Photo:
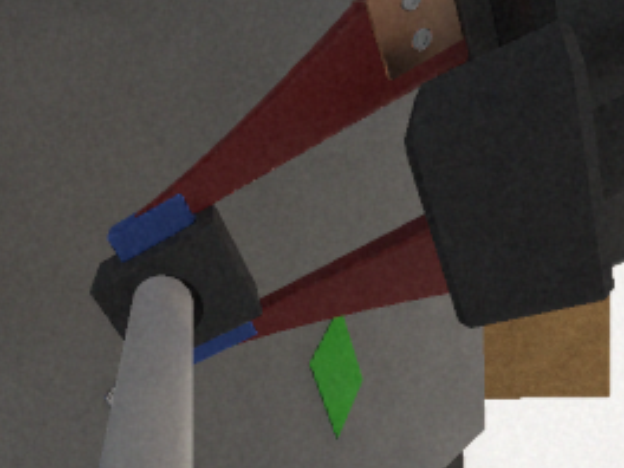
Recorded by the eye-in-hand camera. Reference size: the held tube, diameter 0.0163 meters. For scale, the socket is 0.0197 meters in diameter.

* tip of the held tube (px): (162, 304)
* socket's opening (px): (167, 309)
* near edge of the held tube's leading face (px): (165, 275)
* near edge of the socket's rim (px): (171, 275)
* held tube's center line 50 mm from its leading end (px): (152, 410)
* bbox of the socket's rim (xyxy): [132, 275, 203, 340]
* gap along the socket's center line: 2.6 mm
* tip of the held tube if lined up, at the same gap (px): (167, 313)
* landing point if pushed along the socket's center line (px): (163, 300)

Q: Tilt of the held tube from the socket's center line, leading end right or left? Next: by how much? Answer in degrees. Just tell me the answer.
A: 0 degrees

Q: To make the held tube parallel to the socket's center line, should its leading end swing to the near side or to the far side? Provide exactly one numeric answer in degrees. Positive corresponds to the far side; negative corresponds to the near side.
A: 0

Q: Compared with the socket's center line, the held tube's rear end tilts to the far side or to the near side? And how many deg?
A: 0 degrees

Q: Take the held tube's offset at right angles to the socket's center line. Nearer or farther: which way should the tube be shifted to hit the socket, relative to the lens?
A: Farther
